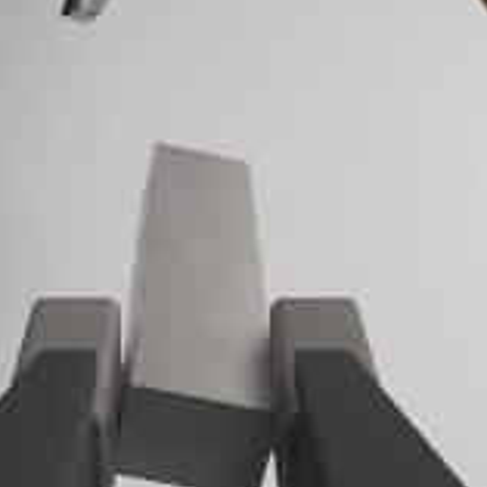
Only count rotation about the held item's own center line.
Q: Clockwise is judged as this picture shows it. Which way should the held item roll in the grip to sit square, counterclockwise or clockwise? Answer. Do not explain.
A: Counterclockwise
